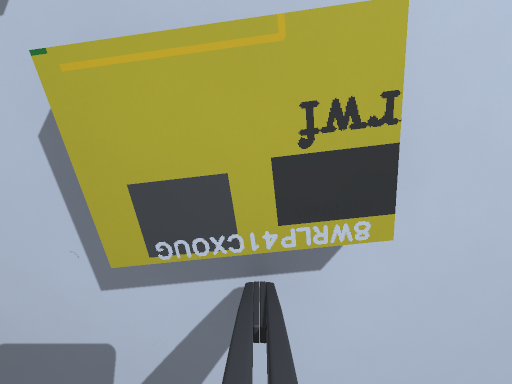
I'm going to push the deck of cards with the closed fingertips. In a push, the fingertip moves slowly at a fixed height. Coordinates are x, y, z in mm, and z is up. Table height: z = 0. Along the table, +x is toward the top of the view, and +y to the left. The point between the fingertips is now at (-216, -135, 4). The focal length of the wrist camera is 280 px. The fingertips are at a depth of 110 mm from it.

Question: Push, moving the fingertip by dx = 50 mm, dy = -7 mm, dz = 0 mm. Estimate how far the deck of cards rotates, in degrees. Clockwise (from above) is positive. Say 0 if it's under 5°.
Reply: -16

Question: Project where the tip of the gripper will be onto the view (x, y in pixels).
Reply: (282, 166)
